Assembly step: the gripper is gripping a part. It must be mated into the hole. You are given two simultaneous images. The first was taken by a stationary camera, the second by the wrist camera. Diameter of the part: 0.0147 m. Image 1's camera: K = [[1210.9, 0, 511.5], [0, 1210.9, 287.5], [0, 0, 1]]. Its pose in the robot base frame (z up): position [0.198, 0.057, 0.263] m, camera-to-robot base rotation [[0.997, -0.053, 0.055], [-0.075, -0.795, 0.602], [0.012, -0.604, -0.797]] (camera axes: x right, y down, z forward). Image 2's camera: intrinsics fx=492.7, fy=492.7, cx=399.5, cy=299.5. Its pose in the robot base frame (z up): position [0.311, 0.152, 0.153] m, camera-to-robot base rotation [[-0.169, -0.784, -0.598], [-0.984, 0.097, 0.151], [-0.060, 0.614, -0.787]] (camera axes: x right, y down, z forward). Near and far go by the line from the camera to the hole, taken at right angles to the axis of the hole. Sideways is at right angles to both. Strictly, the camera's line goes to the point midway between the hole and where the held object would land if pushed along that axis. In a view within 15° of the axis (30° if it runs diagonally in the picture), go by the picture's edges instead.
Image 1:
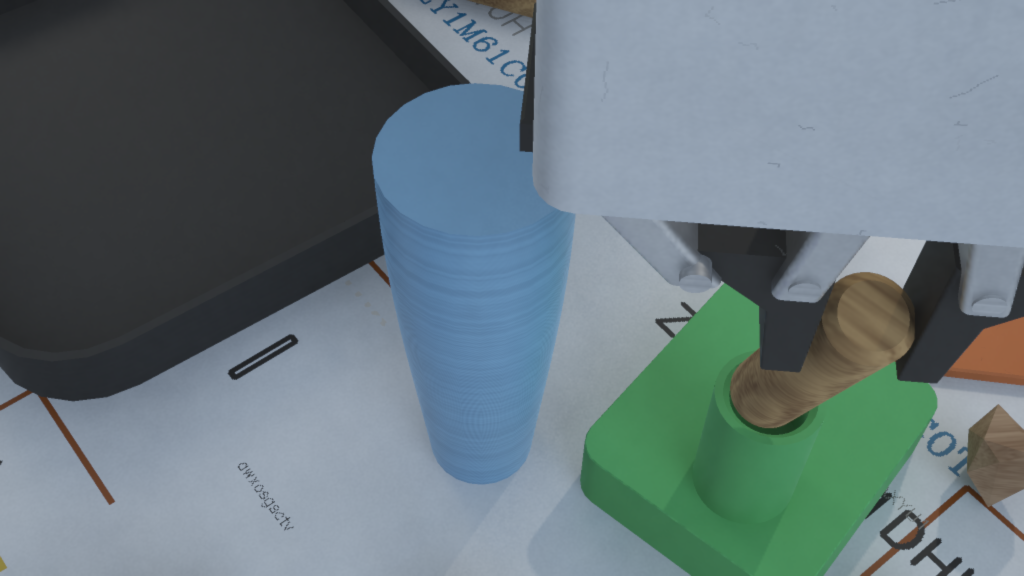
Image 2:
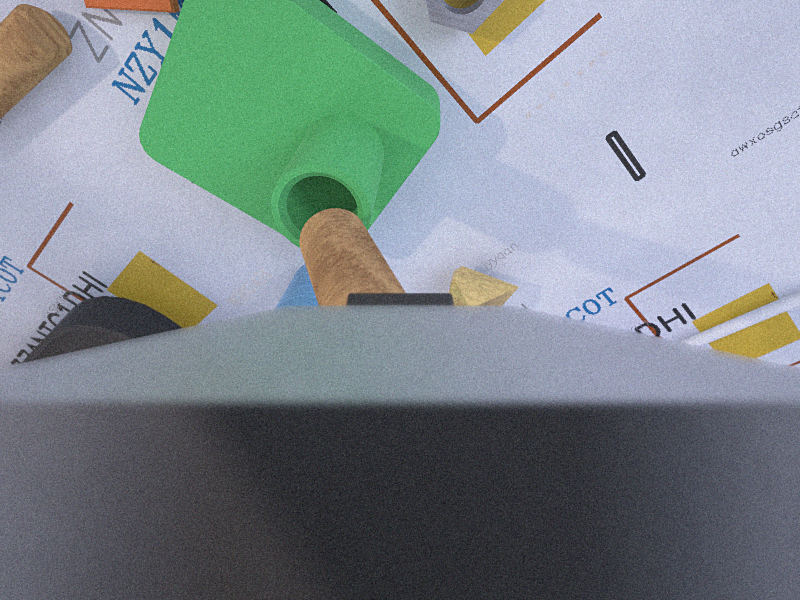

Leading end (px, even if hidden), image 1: (764, 392)
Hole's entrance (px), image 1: (770, 396)
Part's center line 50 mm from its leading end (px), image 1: (848, 333)
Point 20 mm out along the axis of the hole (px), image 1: (789, 340)
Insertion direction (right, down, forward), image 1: [-0.01, 0.60, 0.80]
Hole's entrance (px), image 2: (320, 212)
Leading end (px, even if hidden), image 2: (332, 236)
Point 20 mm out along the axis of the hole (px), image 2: (301, 261)
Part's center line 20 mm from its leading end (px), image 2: (352, 280)
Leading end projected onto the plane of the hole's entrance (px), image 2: (336, 222)
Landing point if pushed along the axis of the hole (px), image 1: (758, 409)
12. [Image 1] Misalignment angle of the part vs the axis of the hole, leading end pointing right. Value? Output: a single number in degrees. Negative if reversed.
-11.0
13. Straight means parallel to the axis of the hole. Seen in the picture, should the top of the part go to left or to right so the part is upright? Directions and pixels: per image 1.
left
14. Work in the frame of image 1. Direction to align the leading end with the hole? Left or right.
Right
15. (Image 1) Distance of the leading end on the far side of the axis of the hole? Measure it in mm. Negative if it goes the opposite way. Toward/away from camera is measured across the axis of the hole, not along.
-4.0
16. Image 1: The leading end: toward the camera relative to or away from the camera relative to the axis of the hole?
Toward
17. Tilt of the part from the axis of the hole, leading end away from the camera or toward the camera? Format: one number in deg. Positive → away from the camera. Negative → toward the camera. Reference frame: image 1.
+18.8
